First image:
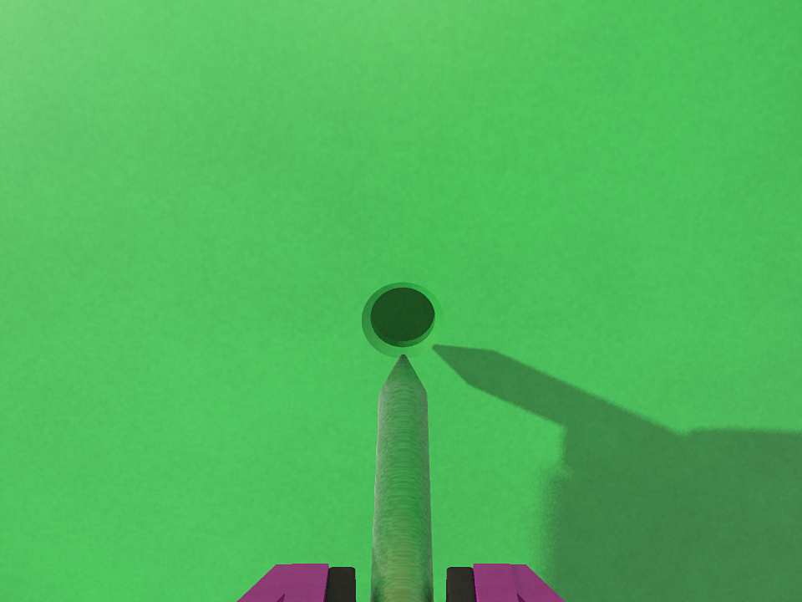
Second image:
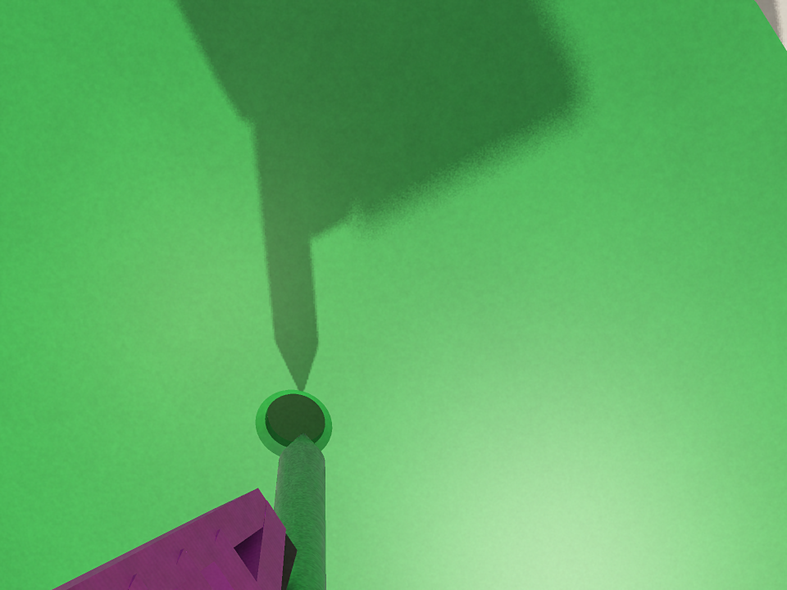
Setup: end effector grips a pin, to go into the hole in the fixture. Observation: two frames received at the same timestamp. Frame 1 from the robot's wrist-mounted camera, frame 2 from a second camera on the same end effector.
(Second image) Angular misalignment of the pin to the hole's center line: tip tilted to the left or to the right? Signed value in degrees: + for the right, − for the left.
-6
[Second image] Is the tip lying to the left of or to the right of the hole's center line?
right
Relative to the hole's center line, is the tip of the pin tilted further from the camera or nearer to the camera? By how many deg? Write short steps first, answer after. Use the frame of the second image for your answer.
Tip at (303, 436)
30 mm back along its center line: (297, 565)
If it were straight, that would be at (252, 586)
The difference has a component of 30.9 px nearer to the camera
At about 9.21 px/mm, that's 30.9 / 9.21 = 3.4 mm
Its back end leans asin(3.4 / 30) = 7° that way, so its tip points further from the camera
Answer: further, 7°
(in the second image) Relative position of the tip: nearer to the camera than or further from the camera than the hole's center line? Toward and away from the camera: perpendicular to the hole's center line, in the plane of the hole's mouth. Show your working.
The second image: tip at (303, 436), hole at (293, 425)
The first image: tip at (403, 357), hole at (402, 321)
Let g be the gap along the axis, d the offset away from the second image's camera, and s the offset to the right in the second image
s ≈ 1.5 mm
In the second image it looks 0.9 mm out along the axis: 0.47 g + 0.88 d - 0.01 s = 0.9
In the first image it looks 4.1 mm out along the axis: 0.38 g - 0.69 d + 0.61 s = 4.1
Solving: g = 5.2 mm, d = -1.7 mm
Answer: nearer
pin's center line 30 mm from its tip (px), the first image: (402, 544)
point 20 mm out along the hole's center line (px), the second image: (263, 509)
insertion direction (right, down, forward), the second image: [0.07, -0.32, 0.94]
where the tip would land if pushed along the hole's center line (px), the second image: (309, 417)
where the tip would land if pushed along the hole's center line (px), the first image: (403, 339)
